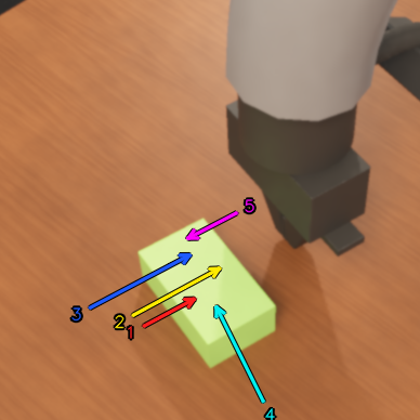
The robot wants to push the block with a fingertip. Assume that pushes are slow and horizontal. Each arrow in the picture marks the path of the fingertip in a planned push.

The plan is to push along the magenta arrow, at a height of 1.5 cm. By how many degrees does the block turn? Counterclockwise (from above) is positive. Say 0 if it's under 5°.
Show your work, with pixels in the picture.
The push goes from (236, 213) to (188, 238).
In the picture, it goes mostly left.
The center of mass is at (206, 291).
The push's line passes above the center of mass.
Pushing left, above the center of mass, turns it counterclockwise.
Answer: 19
